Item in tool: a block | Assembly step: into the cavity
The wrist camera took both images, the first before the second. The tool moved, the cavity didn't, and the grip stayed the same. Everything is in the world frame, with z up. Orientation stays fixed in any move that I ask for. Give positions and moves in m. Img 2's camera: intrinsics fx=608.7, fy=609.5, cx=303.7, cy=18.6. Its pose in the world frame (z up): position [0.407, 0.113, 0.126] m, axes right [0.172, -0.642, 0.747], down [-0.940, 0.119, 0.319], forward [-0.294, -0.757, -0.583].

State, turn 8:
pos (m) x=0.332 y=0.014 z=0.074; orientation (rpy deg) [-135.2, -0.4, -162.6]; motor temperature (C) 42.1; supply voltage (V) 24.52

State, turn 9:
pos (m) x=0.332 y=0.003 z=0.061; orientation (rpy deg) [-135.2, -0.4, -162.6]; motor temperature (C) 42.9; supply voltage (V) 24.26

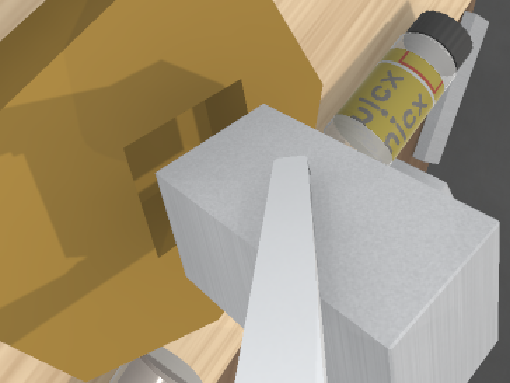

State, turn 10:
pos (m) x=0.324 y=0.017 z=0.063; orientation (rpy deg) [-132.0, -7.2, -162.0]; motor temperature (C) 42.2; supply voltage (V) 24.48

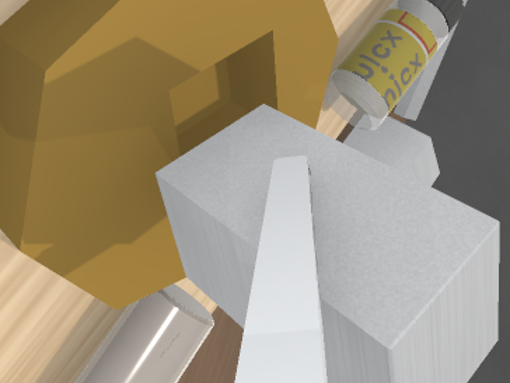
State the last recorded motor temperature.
42.2 C

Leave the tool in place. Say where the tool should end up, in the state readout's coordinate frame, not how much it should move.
x=0.324 y=0.017 z=0.063
